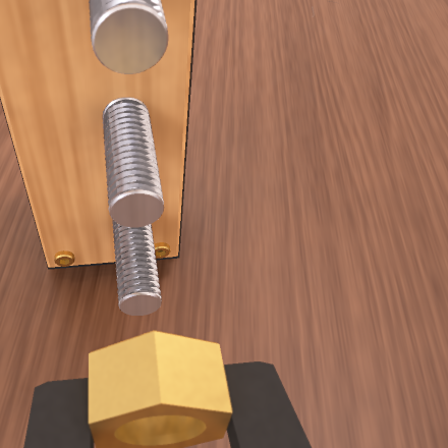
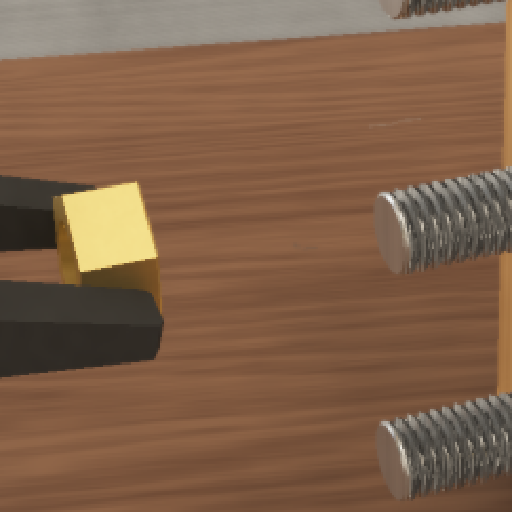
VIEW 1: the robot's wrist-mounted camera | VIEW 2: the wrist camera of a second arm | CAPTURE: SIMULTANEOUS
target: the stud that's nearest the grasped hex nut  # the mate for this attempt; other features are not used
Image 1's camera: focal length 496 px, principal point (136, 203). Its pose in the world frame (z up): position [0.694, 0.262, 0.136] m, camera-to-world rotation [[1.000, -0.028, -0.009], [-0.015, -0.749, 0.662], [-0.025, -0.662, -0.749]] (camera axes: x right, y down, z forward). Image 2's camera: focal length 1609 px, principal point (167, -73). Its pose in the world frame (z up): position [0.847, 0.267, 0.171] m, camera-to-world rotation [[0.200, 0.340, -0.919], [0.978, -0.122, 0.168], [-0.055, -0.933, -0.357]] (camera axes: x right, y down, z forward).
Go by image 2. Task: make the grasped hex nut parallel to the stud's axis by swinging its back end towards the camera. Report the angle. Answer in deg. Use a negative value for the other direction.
1.1

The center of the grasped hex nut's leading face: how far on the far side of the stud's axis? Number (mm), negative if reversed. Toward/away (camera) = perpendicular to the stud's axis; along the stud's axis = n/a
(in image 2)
-1.7

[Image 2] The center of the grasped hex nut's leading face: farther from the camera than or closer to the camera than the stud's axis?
Closer
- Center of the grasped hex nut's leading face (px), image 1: (153, 362)
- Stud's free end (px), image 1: (136, 211)
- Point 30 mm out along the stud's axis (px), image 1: (156, 380)
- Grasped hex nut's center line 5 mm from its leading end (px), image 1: (157, 401)
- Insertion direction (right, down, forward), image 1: [-0.09, -0.75, 0.66]
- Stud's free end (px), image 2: (388, 234)
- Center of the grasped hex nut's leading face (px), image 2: (144, 255)
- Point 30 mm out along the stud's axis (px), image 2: (137, 285)
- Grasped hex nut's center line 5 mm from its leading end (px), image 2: (100, 263)
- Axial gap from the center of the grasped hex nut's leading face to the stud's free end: 29.0 mm
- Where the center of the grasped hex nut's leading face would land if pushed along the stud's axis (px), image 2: (387, 206)
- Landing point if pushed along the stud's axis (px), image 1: (134, 197)

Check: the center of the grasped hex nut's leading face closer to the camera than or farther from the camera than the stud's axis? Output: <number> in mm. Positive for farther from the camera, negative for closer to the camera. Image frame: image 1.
-3.6

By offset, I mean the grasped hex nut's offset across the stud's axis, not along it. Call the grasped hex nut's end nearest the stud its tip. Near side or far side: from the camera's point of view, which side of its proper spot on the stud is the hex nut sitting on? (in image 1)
Near side
